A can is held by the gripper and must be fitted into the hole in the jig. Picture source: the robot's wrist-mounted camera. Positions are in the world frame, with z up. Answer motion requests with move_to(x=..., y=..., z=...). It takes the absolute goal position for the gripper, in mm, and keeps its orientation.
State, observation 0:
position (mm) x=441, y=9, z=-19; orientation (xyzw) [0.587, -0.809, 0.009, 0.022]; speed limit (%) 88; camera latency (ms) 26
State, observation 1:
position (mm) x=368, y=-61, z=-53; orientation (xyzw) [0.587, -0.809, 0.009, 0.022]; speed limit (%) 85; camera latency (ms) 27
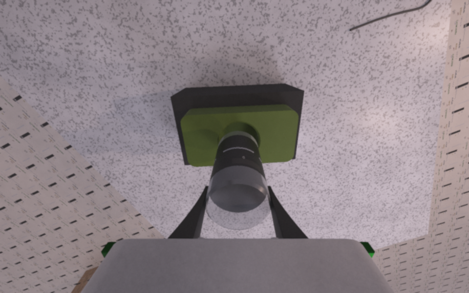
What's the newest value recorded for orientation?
[0.587, -0.809, 0.009, 0.022]
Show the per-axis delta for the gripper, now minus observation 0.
x=-73, y=-70, z=-34
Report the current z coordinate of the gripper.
-53 mm
